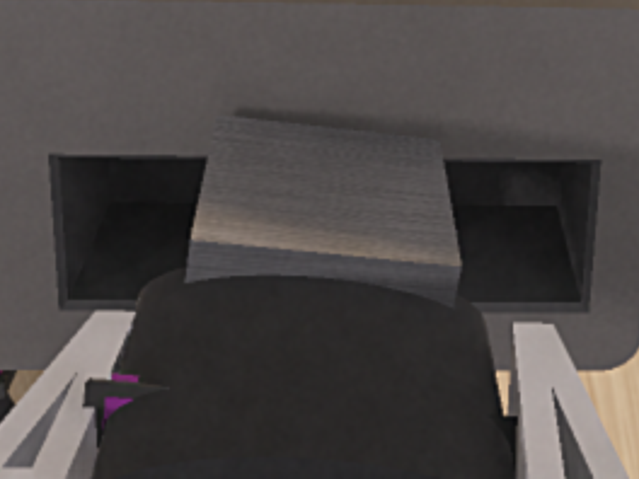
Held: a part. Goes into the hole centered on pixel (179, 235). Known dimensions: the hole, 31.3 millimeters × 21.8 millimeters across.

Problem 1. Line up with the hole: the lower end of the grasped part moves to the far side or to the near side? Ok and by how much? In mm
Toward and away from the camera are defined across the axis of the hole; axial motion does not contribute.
far side, 11 mm
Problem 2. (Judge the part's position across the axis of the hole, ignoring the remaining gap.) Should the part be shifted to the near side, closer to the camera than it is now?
No
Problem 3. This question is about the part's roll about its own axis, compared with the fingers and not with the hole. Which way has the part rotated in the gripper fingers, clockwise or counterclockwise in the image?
Clockwise
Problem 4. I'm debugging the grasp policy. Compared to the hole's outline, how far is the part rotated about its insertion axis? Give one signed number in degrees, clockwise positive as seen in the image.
8°
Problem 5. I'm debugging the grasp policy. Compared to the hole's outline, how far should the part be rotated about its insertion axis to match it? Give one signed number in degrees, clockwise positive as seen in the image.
-8°
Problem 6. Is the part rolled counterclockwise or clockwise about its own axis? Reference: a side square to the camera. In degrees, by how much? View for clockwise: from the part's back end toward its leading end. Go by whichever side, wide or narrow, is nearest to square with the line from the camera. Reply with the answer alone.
clockwise, 7°
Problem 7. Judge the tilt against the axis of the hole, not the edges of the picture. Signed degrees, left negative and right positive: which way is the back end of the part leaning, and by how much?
+3°
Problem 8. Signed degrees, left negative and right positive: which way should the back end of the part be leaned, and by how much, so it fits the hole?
-3°
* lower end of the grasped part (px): (319,189)
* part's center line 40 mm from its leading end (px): (313,400)
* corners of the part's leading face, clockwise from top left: (222,115), (433,139), (410,260), (206,240)
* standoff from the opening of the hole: 1 mm
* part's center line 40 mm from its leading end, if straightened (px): (294,400)
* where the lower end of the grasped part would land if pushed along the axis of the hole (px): (319,186)
